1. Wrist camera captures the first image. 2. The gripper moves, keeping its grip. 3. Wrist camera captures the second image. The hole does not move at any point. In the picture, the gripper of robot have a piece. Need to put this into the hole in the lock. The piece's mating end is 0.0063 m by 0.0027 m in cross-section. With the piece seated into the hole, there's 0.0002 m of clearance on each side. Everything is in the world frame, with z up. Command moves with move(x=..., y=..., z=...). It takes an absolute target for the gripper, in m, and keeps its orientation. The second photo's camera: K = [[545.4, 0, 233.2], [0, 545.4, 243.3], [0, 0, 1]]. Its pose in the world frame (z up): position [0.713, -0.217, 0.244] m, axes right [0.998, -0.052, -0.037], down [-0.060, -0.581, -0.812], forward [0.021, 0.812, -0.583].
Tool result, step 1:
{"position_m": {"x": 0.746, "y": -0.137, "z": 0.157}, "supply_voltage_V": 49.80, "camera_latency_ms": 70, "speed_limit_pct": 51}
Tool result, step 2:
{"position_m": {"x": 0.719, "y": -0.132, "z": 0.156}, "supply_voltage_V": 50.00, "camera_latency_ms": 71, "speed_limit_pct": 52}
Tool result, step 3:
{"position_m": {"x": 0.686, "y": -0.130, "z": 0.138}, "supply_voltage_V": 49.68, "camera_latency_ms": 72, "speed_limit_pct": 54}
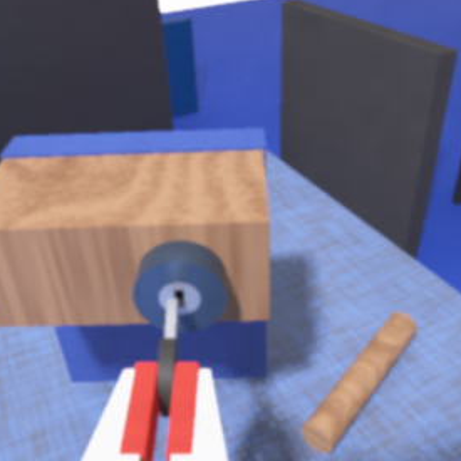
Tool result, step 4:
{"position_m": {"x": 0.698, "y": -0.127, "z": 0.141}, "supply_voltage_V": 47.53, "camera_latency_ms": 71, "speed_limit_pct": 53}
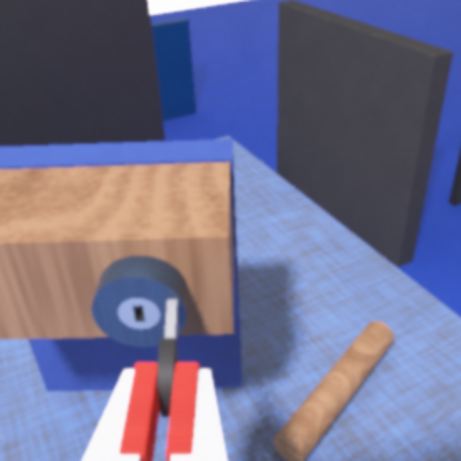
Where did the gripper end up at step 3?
{"x": 0.686, "y": -0.130, "z": 0.138}
